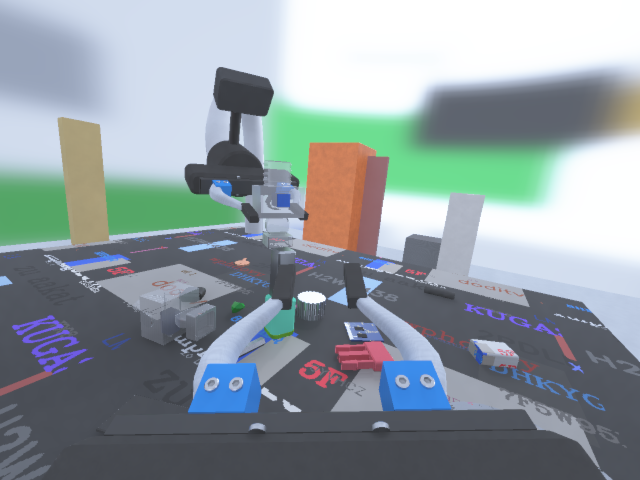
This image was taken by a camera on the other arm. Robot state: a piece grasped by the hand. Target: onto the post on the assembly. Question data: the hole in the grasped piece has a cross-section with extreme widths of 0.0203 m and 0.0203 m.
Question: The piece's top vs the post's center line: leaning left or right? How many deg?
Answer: Left, 3°

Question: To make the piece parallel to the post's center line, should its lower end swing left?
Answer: Yes

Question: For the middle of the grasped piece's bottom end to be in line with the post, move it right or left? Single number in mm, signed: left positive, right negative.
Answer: -7

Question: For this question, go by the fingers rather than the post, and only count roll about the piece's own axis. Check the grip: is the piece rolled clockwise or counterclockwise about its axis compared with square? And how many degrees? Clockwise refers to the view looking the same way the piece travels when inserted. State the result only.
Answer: Clockwise, 10°

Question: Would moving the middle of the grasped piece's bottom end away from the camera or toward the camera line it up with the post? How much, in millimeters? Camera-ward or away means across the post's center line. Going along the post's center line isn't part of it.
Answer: Unclear from this view: probably between 20 mm toward and 3 mm toward. I'd look again from closer, or from another side.

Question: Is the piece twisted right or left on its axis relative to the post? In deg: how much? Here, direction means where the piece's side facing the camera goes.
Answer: Left, 10°

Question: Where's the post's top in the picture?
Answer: [283, 249]

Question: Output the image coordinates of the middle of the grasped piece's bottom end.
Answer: [277, 244]

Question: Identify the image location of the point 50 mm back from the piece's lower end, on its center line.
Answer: [277, 196]

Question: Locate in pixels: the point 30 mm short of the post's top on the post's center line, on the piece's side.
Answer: [285, 220]

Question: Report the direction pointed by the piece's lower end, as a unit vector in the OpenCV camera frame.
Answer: [-0.04, 0.98, 0.21]

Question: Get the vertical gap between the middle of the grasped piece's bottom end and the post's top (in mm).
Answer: 2 mm

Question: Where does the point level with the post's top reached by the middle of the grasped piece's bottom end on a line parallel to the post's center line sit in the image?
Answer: [277, 246]

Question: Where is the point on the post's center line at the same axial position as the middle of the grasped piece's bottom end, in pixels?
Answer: [283, 247]

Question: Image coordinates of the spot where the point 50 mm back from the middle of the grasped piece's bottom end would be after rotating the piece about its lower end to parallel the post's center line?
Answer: [279, 196]
